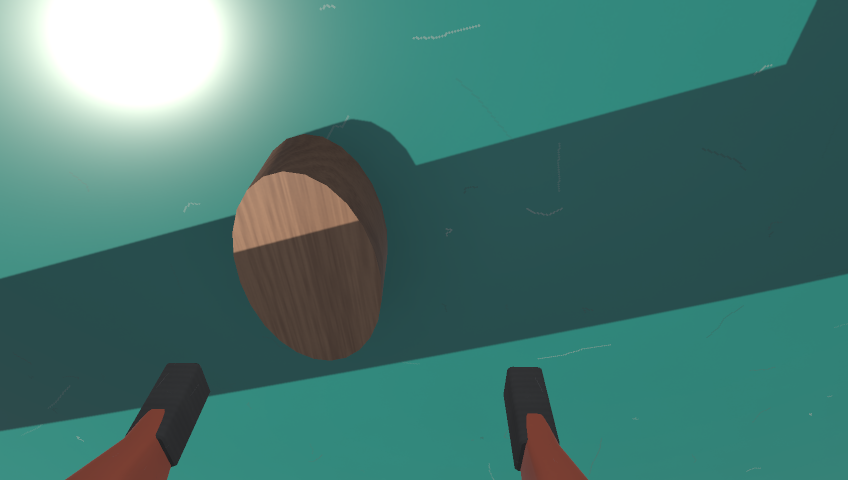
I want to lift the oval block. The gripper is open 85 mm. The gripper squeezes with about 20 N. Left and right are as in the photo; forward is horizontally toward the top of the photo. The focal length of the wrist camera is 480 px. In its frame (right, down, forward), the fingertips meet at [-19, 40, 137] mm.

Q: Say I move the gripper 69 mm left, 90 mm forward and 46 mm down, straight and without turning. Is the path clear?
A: Yes

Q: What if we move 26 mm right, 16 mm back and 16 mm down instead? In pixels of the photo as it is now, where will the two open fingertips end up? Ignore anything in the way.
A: [316, 371] and [573, 374]

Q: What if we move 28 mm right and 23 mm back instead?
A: [313, 426] and [586, 430]

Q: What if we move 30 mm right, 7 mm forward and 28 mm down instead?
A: [324, 294] and [588, 297]

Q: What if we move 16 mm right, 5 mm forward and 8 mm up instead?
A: [249, 388] and [570, 392]

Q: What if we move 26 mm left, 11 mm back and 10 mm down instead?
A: [146, 375] and [416, 378]

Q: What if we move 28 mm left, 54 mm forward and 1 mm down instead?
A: [19, 212] and [399, 216]

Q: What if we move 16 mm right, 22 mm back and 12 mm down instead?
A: [285, 393] and [542, 396]
